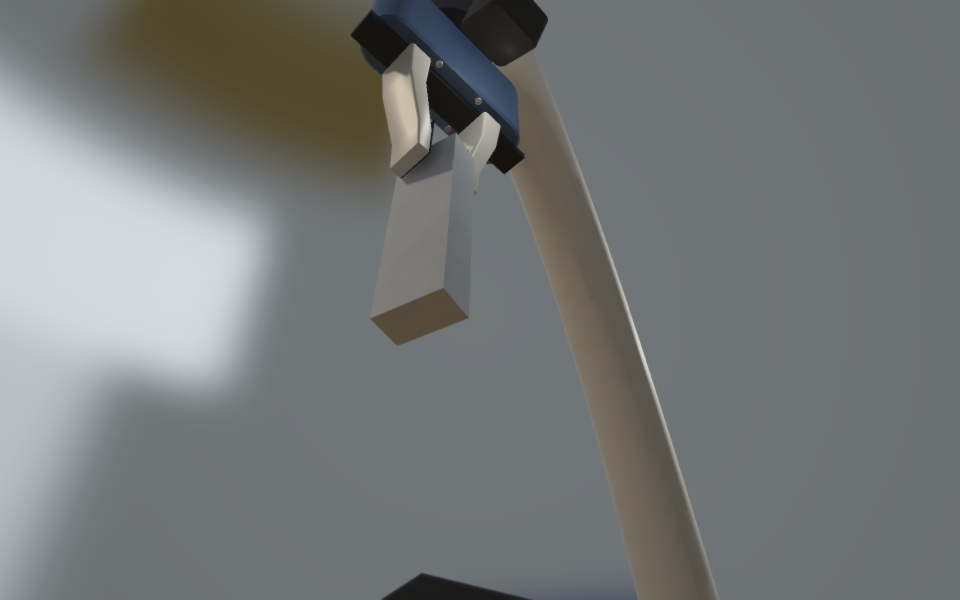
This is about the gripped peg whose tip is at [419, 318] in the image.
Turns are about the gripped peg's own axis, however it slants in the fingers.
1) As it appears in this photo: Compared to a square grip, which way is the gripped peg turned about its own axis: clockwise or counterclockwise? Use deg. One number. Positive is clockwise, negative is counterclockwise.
14
